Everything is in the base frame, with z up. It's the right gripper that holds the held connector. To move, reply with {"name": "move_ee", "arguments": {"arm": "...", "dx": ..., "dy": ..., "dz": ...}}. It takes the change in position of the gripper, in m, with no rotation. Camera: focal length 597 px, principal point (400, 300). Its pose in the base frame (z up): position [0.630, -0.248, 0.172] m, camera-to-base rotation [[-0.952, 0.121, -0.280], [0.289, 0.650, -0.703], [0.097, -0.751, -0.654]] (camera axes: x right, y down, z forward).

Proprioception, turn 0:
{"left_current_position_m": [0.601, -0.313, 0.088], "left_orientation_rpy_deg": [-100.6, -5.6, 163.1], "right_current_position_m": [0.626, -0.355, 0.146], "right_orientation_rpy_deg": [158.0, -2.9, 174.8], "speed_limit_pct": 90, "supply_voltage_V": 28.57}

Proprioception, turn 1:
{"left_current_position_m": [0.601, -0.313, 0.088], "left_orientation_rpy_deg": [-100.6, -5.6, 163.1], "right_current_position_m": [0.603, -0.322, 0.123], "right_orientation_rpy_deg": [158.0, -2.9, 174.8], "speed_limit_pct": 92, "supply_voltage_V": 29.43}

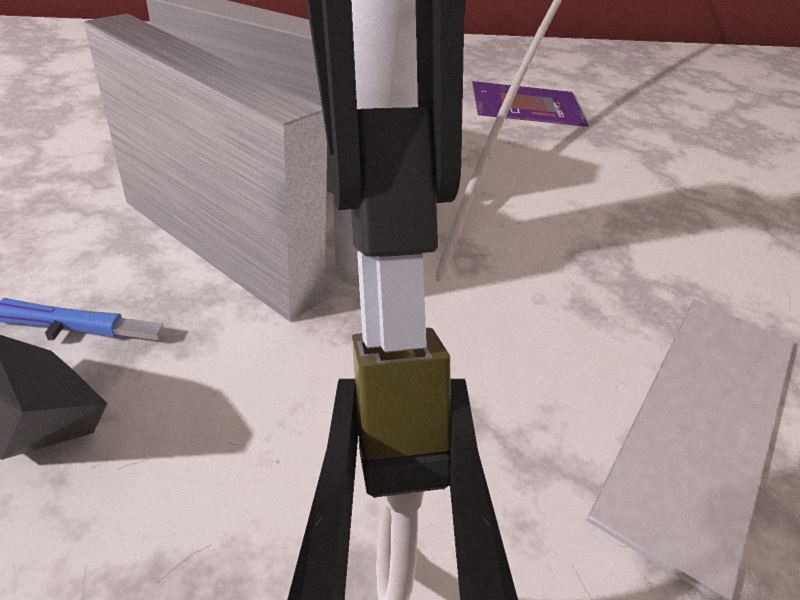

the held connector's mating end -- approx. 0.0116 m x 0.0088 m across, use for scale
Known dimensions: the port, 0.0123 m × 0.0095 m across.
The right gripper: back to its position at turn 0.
{"name": "move_ee", "arguments": {"arm": "right", "dx": 0.023, "dy": -0.033, "dz": 0.023}}
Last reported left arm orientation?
[-100.6, -5.6, 163.1]
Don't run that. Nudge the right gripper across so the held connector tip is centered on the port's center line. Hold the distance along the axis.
{"name": "move_ee", "arguments": {"arm": "right", "dx": 0.000, "dy": 0.000, "dz": 0.000}}
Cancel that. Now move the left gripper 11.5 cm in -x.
{"name": "move_ee", "arguments": {"arm": "left", "dx": -0.115, "dy": 0.000, "dz": 0.000}}
